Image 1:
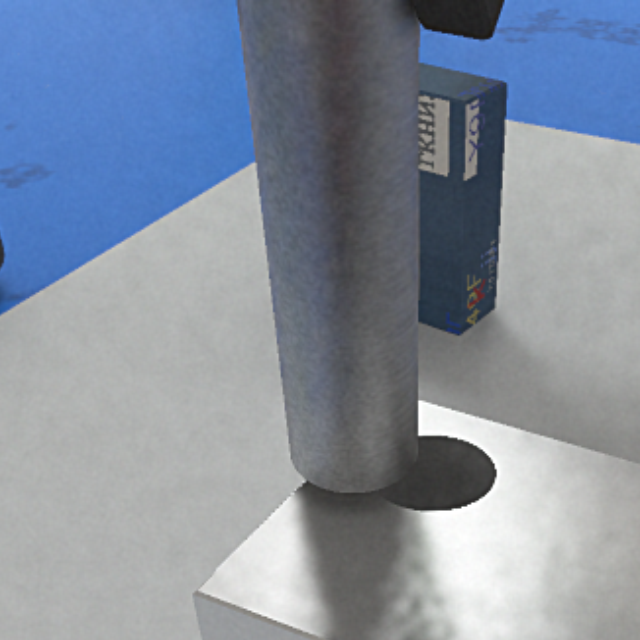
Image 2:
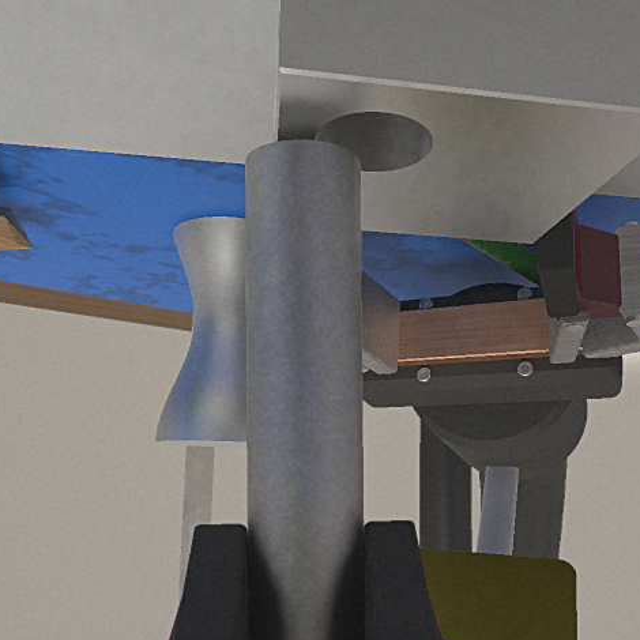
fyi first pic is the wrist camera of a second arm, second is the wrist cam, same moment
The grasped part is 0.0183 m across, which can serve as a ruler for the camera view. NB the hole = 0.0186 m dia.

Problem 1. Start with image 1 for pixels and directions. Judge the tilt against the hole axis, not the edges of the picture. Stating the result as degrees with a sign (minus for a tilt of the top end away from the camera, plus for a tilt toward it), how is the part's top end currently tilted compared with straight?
+5°
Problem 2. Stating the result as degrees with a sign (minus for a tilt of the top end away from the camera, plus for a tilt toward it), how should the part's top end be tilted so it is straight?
-5°
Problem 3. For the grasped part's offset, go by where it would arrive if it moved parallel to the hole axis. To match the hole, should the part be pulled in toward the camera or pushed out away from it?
Pulled in
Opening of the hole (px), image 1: (432, 471)
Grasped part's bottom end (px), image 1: (354, 449)
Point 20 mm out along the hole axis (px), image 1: (433, 347)
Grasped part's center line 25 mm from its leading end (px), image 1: (345, 295)
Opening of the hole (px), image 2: (373, 144)
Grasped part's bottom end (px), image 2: (303, 164)
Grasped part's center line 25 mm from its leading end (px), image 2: (304, 320)
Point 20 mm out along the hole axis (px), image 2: (371, 268)
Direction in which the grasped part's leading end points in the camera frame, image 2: [-0.01, -1.00, 0.02]
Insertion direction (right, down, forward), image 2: [0.02, -0.99, 0.10]
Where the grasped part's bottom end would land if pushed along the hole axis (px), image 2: (303, 149)
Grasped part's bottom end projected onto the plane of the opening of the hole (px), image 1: (355, 464)
